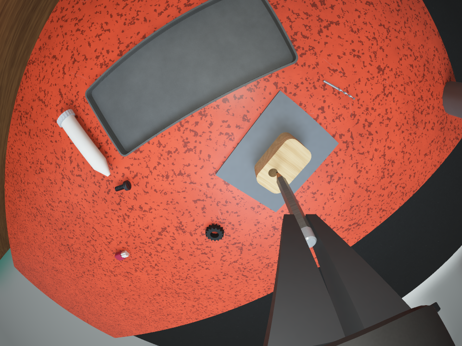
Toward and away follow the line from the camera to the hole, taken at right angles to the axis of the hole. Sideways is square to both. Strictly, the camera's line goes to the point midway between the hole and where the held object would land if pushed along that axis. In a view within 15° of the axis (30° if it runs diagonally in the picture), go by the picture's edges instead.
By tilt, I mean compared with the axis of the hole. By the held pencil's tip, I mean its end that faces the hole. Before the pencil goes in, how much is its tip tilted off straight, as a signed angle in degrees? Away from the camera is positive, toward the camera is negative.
+4°
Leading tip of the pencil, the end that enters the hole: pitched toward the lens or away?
Away
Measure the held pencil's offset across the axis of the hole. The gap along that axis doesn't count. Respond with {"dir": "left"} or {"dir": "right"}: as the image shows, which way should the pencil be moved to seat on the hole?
{"dir": "left"}
